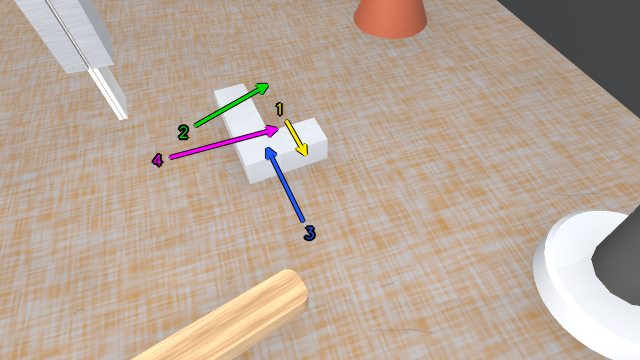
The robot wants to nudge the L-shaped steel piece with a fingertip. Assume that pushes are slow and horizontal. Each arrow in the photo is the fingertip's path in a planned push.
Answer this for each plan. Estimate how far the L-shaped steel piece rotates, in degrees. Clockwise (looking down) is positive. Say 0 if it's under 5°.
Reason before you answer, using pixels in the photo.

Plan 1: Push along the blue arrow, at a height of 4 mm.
Center of mass: (261, 134)
Path: (302, 220) to (267, 149)
Looking along the push, its line passes 1 mm right of the center of mass.
That leaves almost no lever to turn it.
Answer: 0
